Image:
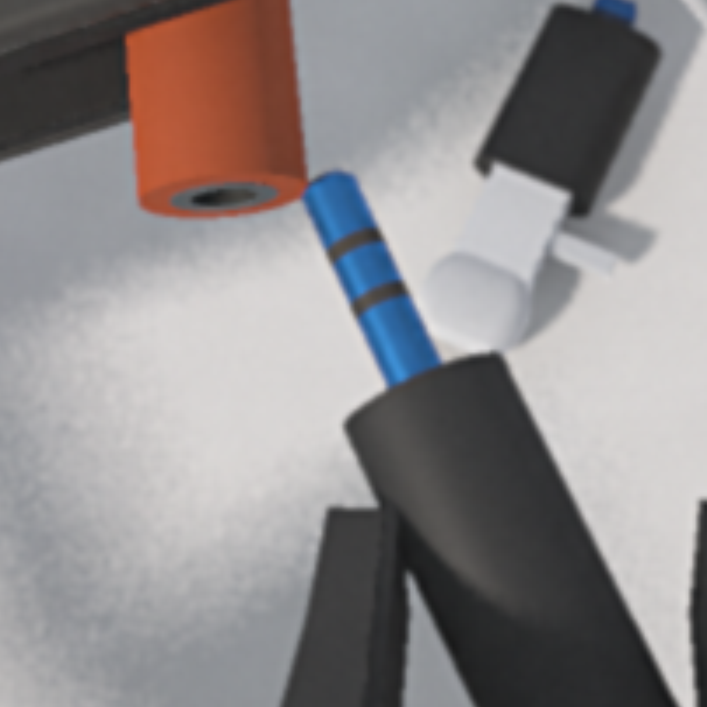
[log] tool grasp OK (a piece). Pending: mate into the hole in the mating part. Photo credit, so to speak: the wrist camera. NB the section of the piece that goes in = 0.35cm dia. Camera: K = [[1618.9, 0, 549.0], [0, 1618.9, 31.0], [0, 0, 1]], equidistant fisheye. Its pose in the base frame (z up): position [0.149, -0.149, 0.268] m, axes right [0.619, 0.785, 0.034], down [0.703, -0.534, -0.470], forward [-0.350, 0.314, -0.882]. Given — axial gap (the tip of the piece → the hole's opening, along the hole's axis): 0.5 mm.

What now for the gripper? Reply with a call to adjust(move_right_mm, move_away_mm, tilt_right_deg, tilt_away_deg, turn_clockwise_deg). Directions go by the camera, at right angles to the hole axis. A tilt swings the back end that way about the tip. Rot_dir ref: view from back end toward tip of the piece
adjust(-6.2, 3.5, -17, 8, 0)

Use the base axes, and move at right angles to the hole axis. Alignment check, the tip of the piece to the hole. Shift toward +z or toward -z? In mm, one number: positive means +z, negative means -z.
-3

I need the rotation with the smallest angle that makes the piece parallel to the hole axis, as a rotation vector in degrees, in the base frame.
[1, 6, -17]

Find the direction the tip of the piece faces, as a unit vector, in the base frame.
[-0.98, 0.21, 0.04]

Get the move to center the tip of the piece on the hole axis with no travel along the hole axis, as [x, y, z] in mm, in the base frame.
[-3.6, -5.4, -3.0]

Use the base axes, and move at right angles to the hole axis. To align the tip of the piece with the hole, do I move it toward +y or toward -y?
-y
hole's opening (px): (223, 197)
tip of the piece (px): (325, 180)
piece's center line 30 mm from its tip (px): (547, 649)
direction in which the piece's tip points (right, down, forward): [-0.44, -0.82, 0.37]
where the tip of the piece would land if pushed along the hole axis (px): (324, 172)
